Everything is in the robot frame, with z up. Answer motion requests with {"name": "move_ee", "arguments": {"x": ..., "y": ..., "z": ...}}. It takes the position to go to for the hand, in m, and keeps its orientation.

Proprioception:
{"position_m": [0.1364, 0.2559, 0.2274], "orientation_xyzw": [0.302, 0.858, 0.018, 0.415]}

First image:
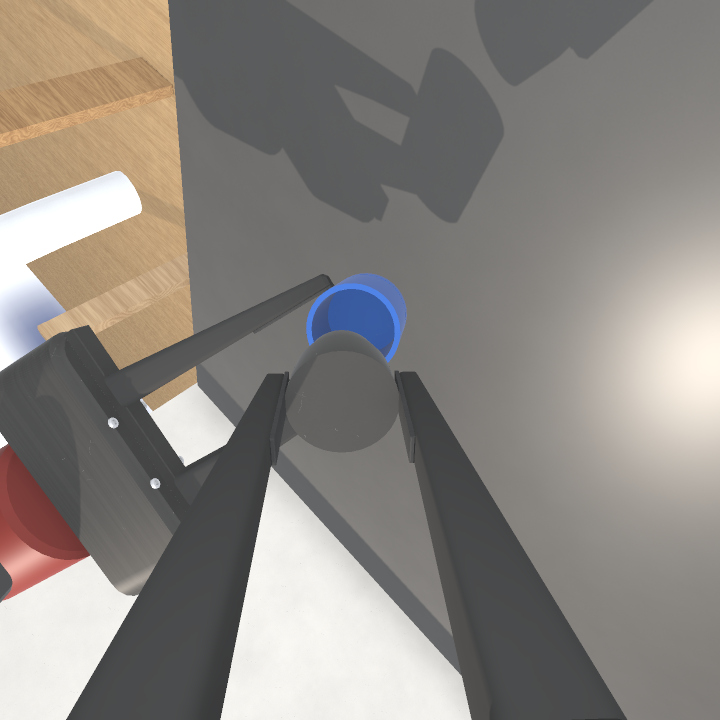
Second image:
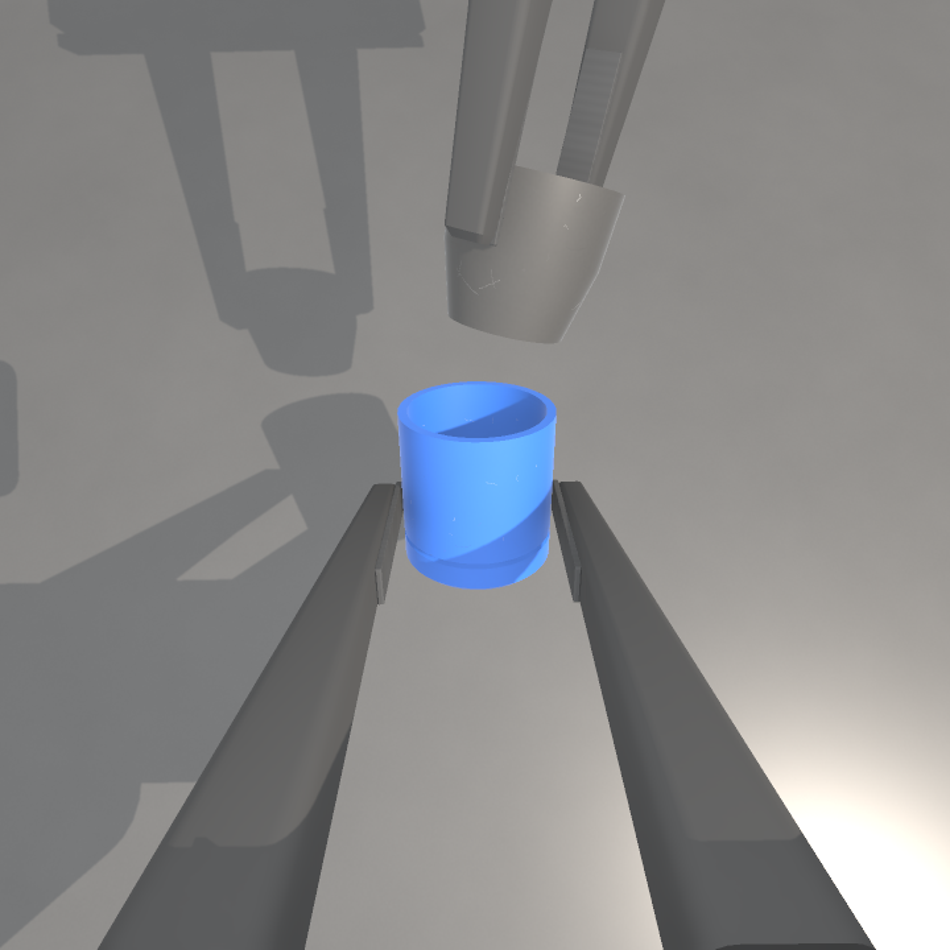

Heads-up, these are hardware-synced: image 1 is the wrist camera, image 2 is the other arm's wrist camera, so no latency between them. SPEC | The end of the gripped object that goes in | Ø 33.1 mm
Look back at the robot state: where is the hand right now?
[0.1364, 0.2559, 0.2274]
